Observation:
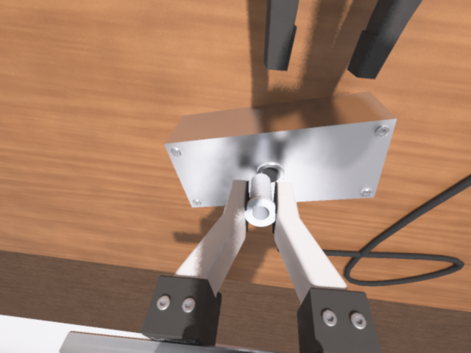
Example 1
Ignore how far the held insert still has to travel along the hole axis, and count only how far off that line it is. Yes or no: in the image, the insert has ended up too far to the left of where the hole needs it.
Yes

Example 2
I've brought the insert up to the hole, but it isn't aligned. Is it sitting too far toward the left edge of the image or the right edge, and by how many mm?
The left edge, 6 mm

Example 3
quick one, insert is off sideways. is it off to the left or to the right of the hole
to the left

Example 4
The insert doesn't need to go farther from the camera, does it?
No, it doesn't.

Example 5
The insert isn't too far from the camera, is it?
Yes, it is.

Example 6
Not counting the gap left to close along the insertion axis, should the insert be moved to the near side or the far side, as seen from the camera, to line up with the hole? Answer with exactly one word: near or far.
near

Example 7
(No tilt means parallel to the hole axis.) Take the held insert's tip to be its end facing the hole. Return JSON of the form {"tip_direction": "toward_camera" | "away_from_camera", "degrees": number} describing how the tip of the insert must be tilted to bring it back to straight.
{"tip_direction": "toward_camera", "degrees": 13}

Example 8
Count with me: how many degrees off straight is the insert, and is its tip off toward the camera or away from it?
13 degrees, away from the camera.

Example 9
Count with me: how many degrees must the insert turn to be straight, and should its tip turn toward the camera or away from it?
13 degrees, toward the camera.
